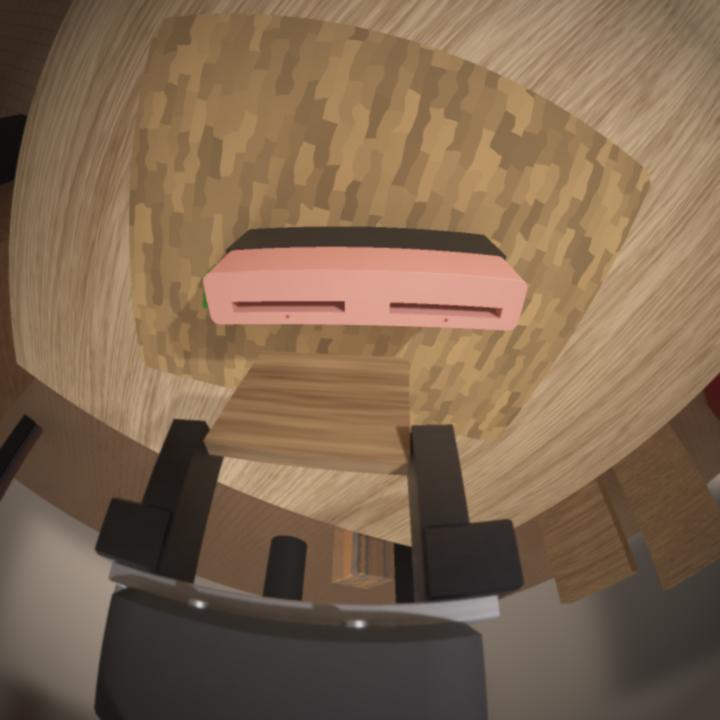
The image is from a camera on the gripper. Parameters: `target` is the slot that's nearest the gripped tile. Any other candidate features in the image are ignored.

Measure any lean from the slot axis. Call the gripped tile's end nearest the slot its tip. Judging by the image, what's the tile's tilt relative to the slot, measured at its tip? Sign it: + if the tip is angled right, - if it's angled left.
7°

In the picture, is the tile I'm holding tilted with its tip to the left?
No

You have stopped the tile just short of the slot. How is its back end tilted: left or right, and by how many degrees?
Left, 7°

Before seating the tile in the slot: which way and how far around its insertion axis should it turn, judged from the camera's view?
clockwise 2°

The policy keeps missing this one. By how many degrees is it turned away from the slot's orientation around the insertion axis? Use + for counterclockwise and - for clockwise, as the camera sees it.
2°

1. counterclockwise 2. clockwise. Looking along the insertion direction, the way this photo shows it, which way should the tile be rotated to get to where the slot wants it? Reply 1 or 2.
2

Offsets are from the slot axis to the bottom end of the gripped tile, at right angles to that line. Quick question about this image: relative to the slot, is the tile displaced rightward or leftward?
It's displaced rightward.

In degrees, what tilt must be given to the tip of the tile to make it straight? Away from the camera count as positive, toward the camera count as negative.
-3°

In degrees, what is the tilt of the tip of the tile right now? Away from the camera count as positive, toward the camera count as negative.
+3°
